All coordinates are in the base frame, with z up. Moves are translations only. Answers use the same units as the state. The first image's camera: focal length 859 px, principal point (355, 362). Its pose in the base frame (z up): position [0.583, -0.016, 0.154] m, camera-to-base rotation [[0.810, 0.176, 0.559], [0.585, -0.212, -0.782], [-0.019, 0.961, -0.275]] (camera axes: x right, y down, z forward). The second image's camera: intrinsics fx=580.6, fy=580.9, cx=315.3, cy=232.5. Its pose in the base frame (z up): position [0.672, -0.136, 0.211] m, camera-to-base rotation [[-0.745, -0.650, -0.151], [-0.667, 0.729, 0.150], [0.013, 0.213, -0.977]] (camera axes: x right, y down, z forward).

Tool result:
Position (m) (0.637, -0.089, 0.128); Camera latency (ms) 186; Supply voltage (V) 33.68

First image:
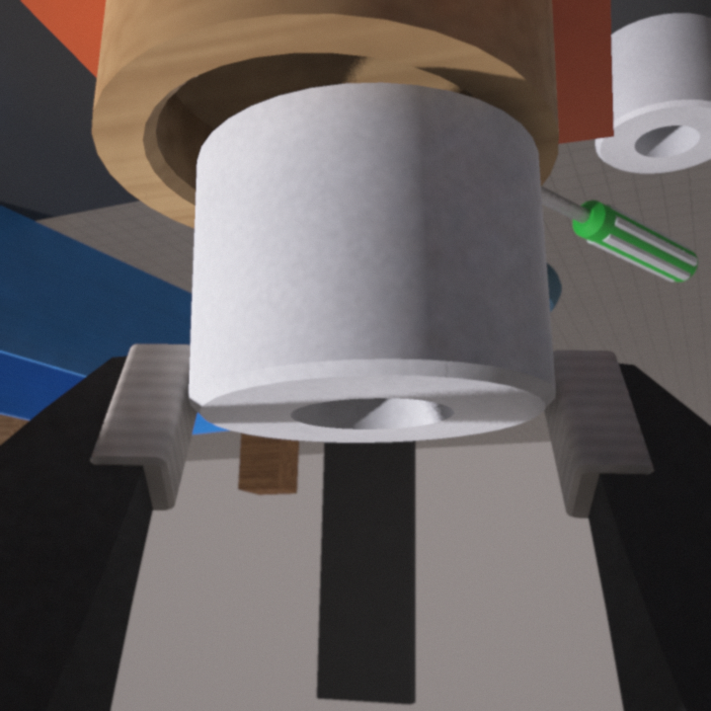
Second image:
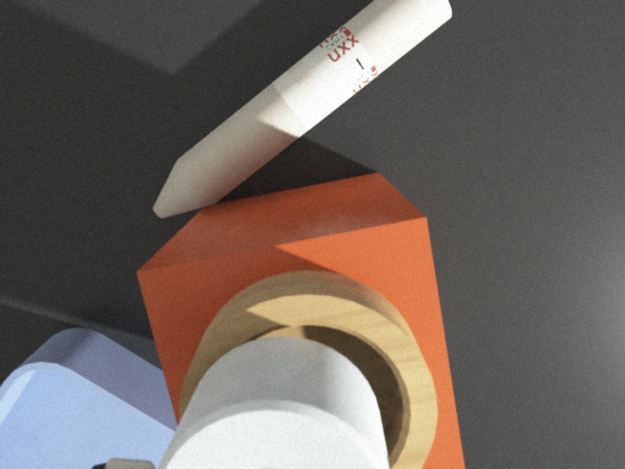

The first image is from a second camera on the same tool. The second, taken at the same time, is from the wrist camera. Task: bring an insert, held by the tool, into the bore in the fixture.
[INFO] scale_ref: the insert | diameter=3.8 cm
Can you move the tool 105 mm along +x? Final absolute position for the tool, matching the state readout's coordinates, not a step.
(0.742, -0.089, 0.128)
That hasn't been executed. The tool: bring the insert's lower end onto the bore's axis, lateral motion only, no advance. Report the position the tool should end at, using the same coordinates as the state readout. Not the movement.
(0.634, -0.093, 0.128)
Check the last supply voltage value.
33.68 V
